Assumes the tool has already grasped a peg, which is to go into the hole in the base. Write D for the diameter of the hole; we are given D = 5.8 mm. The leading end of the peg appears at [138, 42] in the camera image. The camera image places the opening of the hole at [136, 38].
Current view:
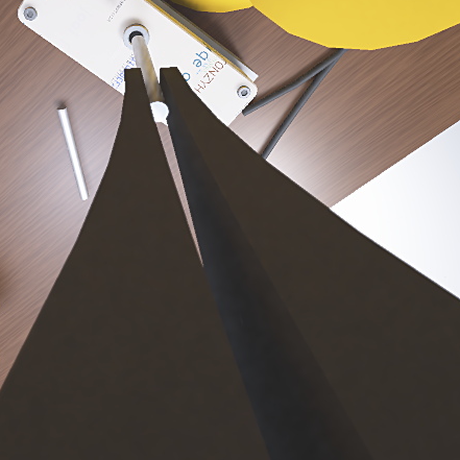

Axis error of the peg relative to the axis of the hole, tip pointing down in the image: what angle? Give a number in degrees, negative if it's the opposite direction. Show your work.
Tip at [138, 42]
50 mm back along its center line: [152, 96]
If it were straight, that would be at [136, 81]
The difference has a component of 15.0 px down in the image
At about 3.77 px/mm, that's 15.0 / 3.77 = 4.0 mm
Its rear end leans asin(4.0 / 50) = 5° that way, so its tip points up in the image
Final answer: -5

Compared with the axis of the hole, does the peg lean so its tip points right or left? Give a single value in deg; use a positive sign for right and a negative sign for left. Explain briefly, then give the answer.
Tip at [138, 42]
50 mm back along its center line: [152, 96]
If it were straight, that would be at [136, 81]
The difference has a component of 16.3 px right
At about 3.98 px/mm, that's 16.3 / 3.98 = 4.1 mm
Its rear end leans asin(4.1 / 50) = 5° that way, so its tip points left
Final answer: -5
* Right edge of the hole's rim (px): [143, 38]
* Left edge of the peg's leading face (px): [131, 42]
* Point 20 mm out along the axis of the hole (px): [135, 48]
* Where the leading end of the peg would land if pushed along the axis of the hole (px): [138, 36]
